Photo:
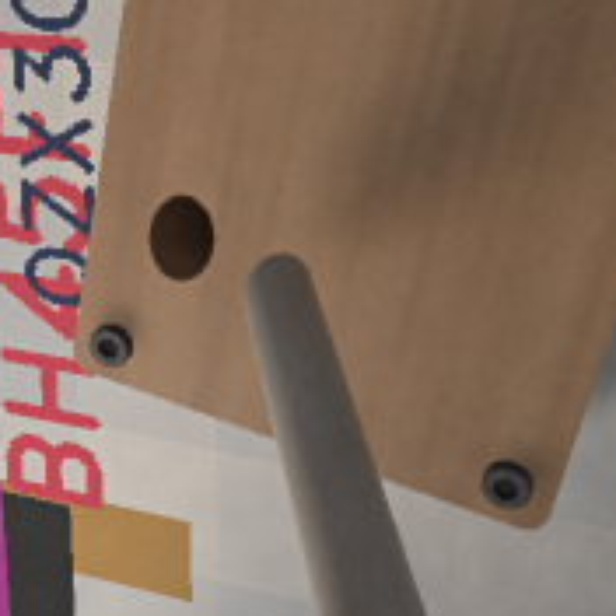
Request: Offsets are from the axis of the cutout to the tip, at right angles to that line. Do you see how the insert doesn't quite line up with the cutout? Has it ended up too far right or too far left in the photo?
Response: It's ended up too far right.

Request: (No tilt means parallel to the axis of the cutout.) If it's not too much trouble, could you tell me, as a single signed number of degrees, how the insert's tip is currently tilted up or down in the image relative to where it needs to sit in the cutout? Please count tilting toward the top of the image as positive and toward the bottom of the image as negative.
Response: +6°

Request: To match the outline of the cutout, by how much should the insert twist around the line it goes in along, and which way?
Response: Clockwise, 5°.

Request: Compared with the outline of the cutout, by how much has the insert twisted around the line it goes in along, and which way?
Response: Anticlockwise, 5°.

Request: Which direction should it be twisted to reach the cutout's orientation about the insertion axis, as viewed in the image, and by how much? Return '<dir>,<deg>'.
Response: clockwise,5

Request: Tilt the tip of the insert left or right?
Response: Right

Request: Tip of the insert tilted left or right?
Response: Left
